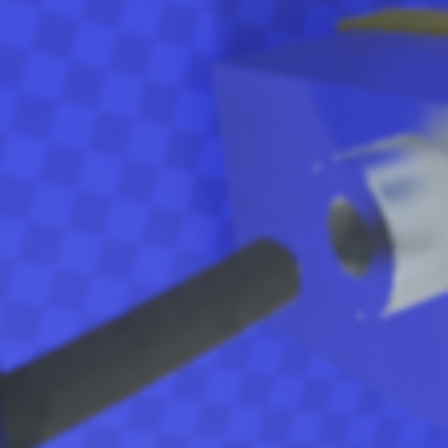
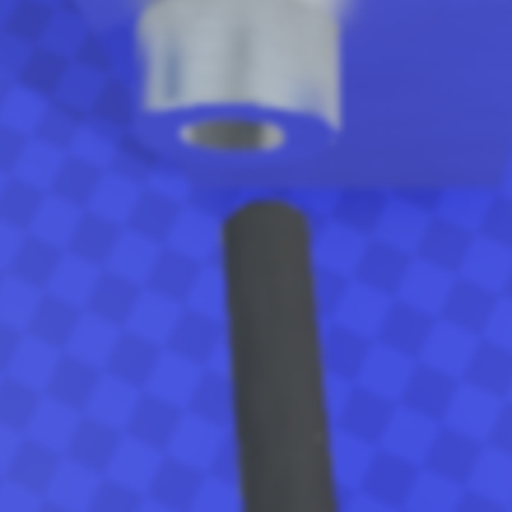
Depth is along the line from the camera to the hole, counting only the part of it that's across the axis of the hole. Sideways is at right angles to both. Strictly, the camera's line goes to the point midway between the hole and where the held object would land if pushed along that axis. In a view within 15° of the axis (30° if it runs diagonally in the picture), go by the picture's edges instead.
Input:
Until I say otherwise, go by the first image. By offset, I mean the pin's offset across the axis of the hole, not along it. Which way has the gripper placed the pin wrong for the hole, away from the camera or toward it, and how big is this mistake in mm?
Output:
Away from the camera, 6.3 mm.

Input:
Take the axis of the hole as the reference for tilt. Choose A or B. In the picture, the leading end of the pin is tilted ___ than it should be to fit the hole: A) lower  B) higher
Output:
B

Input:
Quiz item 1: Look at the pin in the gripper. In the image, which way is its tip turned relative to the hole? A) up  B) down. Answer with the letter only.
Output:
A

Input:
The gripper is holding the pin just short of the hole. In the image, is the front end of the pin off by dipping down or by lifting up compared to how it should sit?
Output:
up

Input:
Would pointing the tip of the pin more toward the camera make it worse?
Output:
No

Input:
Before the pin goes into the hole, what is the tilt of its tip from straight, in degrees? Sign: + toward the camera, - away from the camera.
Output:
-9°
